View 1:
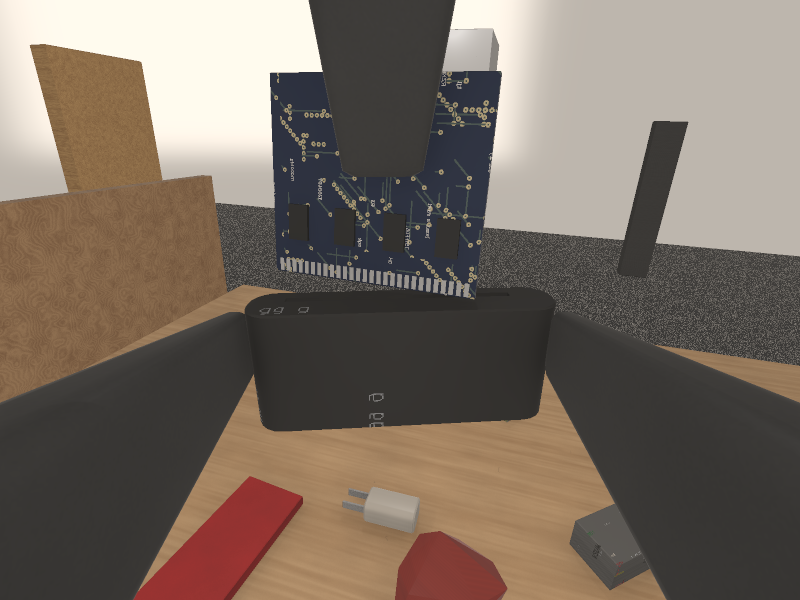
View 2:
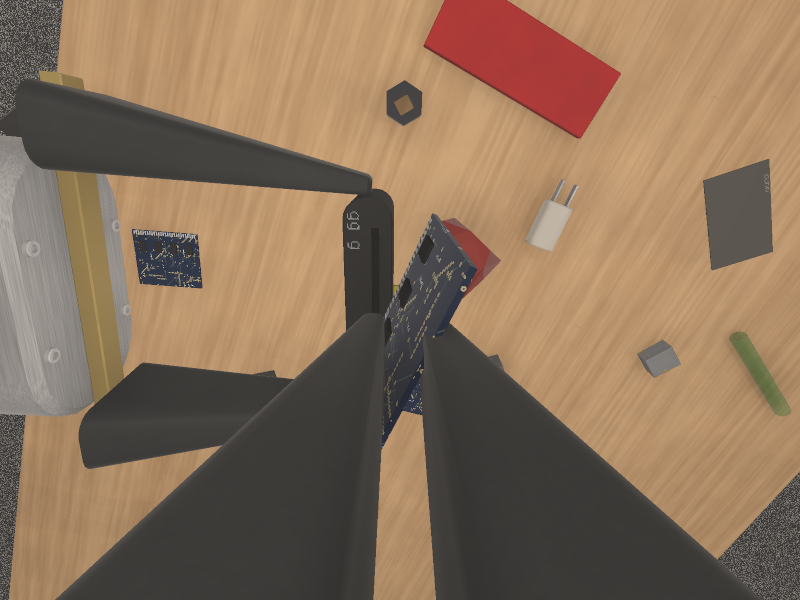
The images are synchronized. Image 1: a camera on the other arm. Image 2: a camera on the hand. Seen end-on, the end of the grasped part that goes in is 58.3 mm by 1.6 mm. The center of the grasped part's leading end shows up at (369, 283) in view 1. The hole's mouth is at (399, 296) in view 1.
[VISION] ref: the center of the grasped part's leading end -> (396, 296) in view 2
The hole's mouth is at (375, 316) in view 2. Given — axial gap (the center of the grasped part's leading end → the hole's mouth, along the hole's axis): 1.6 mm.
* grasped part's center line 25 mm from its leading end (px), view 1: (372, 190)
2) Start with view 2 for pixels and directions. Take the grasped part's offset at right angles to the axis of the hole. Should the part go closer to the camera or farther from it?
Farther
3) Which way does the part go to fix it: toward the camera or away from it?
Away from the camera, 8.3 mm.
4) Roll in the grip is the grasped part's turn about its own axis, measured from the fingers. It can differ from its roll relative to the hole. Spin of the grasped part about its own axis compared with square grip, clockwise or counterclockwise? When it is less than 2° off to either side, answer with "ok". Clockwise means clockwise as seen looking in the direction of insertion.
clockwise
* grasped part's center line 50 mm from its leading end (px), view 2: (409, 383)
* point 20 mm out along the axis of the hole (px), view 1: (399, 221)
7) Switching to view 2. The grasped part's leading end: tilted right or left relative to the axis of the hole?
left
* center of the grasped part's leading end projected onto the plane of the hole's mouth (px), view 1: (369, 288)
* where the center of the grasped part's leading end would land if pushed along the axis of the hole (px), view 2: (396, 294)
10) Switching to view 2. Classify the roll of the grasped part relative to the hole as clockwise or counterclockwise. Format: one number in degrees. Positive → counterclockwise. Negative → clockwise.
-23
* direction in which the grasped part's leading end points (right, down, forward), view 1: [-0.06, 0.95, 0.31]
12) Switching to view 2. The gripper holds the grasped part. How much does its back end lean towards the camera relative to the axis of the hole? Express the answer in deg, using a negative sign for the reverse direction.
-3
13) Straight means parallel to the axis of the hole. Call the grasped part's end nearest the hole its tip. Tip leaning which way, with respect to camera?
Toward the camera.
